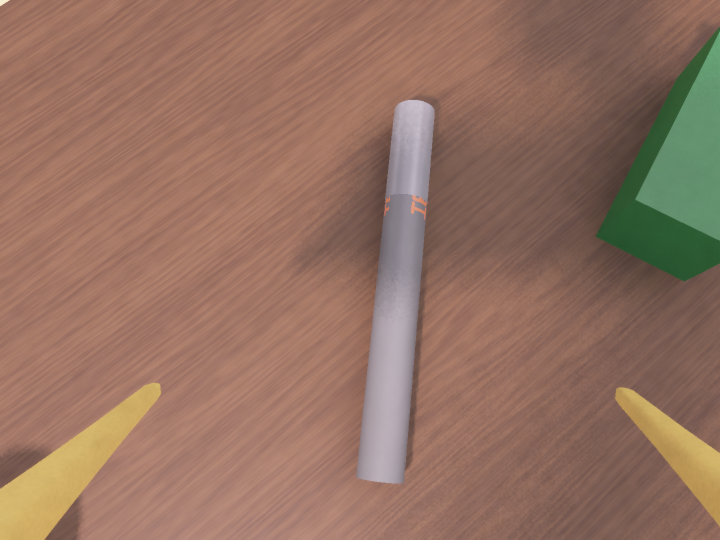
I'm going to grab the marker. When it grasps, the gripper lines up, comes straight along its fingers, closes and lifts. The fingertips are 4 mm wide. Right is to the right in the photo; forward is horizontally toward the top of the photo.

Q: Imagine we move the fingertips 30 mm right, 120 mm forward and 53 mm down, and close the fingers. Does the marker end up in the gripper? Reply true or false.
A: false

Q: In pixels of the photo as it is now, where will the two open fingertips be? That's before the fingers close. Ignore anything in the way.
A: [318, 88] and [597, 84]

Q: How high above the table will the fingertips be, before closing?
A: 17 mm

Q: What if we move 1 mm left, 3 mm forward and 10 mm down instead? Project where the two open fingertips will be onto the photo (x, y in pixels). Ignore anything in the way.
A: [172, 381] and [592, 385]

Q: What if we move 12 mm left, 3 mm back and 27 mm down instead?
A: [156, 409] and [535, 413]
